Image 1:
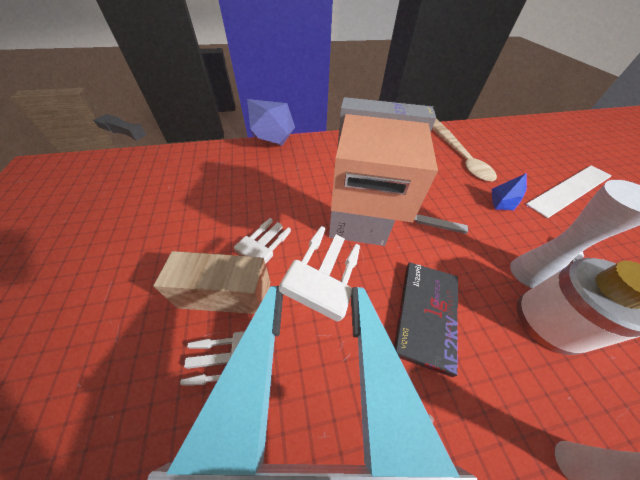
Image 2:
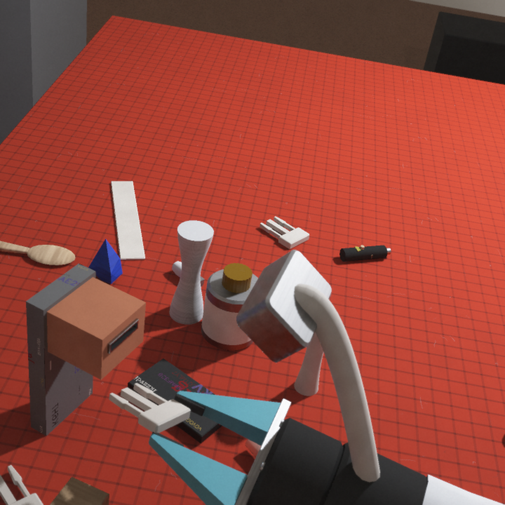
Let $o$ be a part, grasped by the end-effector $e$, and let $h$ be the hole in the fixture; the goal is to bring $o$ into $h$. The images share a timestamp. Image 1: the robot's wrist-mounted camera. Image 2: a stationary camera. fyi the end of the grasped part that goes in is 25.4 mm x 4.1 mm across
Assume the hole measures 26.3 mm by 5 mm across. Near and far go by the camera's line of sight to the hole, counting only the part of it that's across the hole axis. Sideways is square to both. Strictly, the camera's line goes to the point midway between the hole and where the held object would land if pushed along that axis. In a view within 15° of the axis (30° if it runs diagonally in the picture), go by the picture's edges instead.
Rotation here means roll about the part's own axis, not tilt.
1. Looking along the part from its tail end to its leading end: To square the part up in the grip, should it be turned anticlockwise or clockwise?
Anticlockwise

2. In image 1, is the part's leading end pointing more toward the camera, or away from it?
Away

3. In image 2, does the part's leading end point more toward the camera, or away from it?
Away
